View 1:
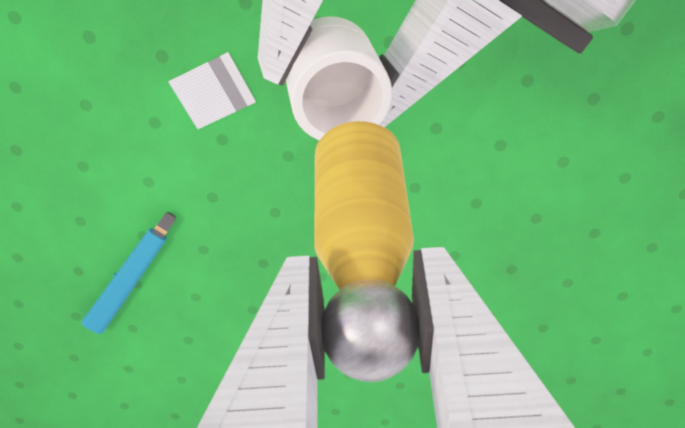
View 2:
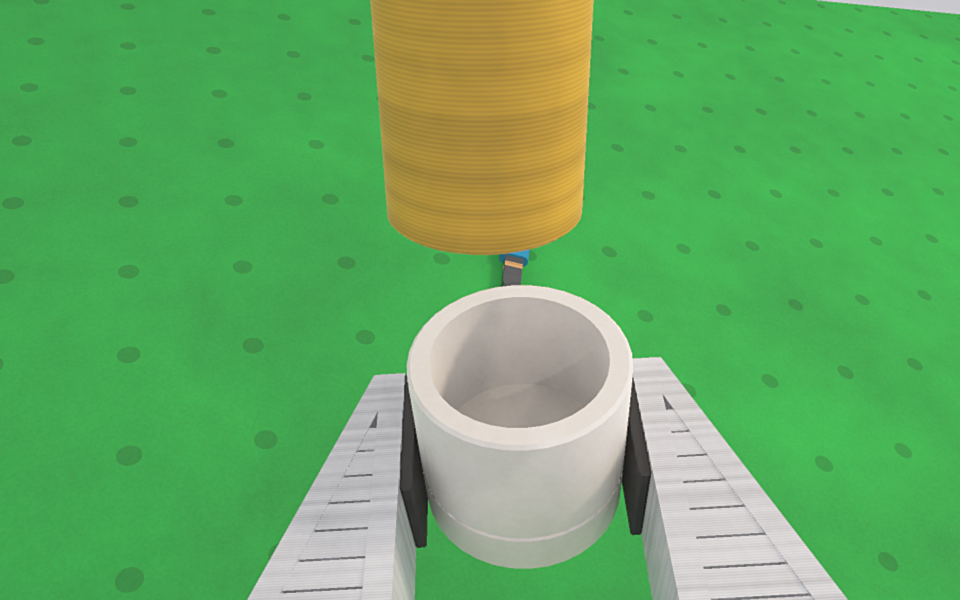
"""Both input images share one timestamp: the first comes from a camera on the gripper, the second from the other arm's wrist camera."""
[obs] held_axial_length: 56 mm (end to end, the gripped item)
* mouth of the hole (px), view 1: (342, 100)
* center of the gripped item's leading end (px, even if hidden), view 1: (357, 153)
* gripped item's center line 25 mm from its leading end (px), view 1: (363, 235)
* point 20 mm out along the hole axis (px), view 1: (358, 142)
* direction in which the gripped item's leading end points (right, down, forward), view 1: [-0.04, -0.73, 0.68]
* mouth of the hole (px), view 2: (518, 357)
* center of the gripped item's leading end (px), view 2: (484, 212)
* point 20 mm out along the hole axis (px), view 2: (513, 212)
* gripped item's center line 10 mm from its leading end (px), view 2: (483, 116)
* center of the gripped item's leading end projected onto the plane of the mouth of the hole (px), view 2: (492, 334)
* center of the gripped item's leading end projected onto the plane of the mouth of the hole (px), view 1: (344, 117)

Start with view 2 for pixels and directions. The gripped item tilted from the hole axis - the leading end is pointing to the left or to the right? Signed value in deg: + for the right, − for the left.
-2.5

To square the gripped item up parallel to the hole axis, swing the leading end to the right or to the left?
right

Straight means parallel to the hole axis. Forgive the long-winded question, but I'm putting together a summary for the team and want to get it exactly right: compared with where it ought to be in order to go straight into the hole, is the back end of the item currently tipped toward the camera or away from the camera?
Away

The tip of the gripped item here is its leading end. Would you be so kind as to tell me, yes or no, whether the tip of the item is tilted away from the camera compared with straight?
No

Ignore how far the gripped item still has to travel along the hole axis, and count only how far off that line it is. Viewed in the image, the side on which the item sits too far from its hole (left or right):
Left

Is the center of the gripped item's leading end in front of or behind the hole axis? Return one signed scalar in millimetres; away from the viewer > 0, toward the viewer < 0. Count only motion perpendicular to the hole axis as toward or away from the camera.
3.8

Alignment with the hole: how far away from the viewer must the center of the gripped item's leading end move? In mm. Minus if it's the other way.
-3.8

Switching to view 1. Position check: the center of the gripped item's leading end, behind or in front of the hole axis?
behind

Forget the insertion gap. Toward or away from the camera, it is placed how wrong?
Too far away from the camera
